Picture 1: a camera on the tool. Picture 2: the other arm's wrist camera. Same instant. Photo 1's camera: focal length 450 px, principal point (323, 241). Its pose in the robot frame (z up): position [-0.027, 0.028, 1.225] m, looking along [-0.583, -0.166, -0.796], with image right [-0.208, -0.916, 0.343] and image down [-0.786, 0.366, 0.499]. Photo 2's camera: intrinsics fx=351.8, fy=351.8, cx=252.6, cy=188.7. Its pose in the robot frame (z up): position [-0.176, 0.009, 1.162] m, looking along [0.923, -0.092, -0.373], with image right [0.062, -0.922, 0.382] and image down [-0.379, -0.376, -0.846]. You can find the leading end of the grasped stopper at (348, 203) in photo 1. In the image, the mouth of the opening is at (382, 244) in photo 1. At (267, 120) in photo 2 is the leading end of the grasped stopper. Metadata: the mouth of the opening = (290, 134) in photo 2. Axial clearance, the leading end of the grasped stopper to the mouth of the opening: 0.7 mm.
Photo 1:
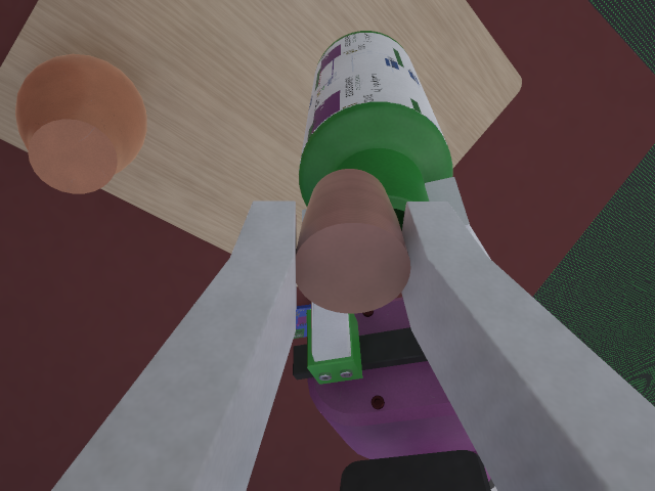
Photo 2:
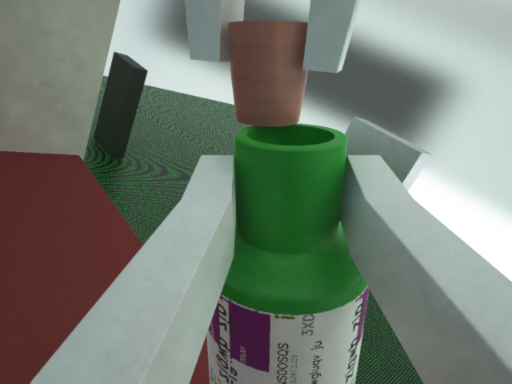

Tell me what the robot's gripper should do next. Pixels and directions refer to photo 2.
Move the grasped stopper 5.9 mm to the right and 13.2 mm nearer to the camera. Then slide it straight in.
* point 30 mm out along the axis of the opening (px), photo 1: (393, 341)
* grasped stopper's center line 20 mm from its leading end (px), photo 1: (351, 258)
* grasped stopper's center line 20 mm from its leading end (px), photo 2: (269, 40)
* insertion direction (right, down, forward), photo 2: [0.00, 0.93, 0.38]
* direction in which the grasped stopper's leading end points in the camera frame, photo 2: [-0.01, 0.93, 0.36]
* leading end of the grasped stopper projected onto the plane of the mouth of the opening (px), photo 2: (267, 122)
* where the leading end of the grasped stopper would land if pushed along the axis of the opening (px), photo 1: (348, 201)
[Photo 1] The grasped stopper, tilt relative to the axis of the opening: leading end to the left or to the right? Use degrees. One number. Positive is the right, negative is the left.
-1
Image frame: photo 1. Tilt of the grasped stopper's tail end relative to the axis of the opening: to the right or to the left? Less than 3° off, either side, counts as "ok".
ok
